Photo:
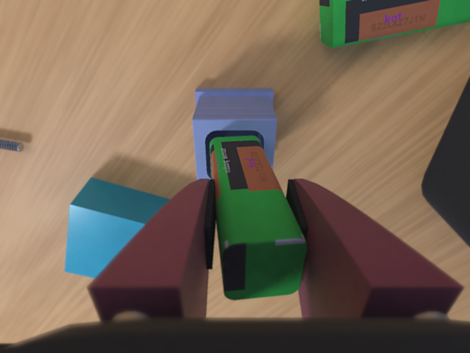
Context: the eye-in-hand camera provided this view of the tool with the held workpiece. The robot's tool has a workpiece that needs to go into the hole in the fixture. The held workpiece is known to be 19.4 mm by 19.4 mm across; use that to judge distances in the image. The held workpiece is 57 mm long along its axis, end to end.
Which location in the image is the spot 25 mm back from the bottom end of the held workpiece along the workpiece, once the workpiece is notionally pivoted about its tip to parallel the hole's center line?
(235, 194)

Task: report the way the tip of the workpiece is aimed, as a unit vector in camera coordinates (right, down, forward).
[-0.12, -0.53, 0.84]

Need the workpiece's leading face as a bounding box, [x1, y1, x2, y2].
[209, 134, 259, 180]

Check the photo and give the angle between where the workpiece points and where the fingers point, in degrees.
7

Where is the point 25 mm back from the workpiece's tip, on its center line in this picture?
(244, 194)

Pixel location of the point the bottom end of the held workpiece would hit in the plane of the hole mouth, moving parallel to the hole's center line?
(234, 157)

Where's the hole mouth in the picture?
(234, 157)

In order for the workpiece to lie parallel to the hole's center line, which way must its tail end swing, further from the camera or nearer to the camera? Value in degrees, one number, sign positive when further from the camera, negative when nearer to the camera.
0

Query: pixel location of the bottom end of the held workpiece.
(234, 158)

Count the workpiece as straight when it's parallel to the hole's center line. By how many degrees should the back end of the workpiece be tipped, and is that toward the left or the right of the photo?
7°, toward the left.
